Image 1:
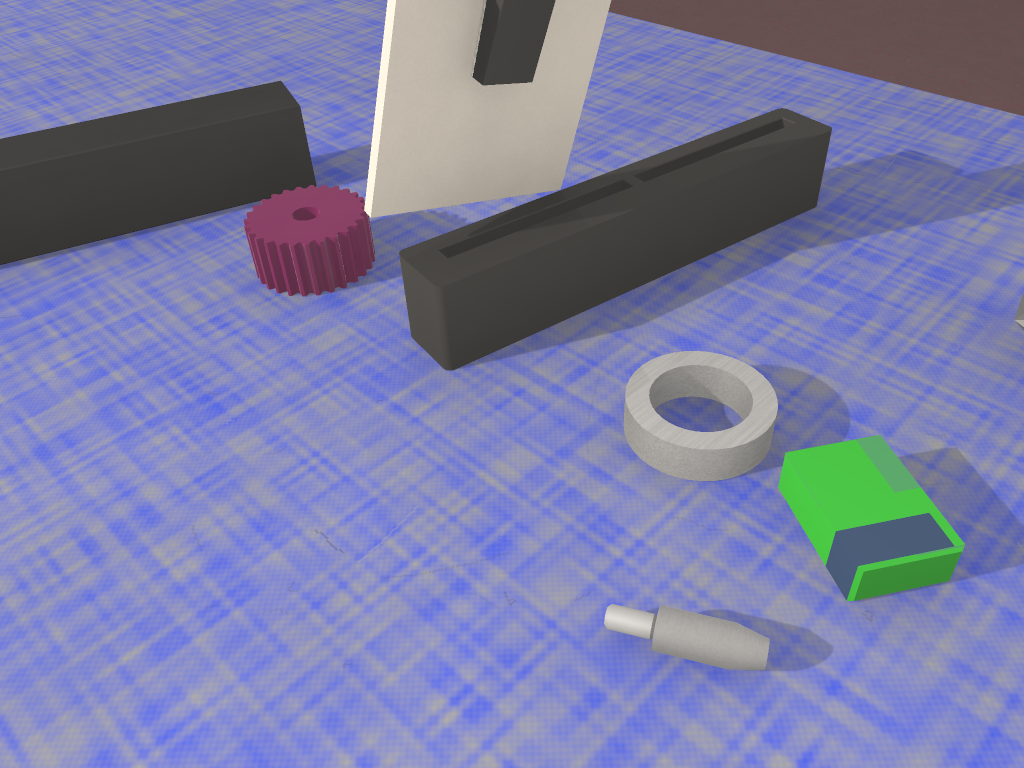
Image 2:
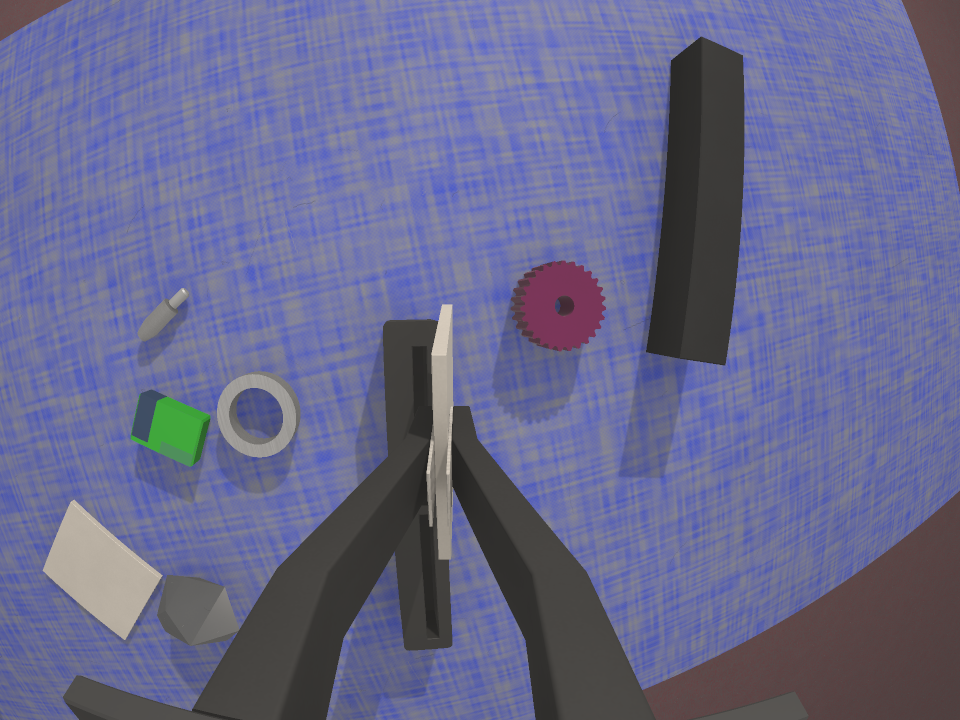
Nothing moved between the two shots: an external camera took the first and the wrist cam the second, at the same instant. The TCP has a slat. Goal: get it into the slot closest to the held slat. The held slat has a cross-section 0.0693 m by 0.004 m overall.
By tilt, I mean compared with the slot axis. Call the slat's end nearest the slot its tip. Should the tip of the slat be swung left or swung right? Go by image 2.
It should be swung left.
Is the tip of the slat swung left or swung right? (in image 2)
It's swung right.
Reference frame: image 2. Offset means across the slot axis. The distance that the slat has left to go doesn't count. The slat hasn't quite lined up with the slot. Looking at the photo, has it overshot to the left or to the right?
It has overshot to the right.
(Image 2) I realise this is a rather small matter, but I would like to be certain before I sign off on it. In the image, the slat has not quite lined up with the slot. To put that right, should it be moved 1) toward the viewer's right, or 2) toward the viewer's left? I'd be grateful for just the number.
2
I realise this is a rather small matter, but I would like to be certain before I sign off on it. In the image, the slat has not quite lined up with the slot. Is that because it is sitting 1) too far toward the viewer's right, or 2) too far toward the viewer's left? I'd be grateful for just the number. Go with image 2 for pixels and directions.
1
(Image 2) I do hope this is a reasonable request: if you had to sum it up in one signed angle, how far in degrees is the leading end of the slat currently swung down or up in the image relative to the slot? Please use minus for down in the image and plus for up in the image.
+11.8°
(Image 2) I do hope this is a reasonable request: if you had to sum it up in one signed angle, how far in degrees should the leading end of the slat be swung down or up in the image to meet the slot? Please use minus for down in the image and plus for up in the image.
-11.8°
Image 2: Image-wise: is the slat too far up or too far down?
Too far up
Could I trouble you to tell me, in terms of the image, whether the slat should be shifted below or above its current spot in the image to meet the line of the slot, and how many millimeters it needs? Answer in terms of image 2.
Below, 19.2 mm
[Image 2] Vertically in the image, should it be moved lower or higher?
Lower
